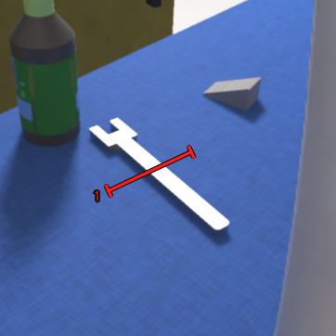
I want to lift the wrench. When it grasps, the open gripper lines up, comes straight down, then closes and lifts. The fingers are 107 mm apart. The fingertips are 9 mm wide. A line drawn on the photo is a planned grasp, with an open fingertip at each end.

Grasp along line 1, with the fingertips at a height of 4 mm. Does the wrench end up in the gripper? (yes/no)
yes
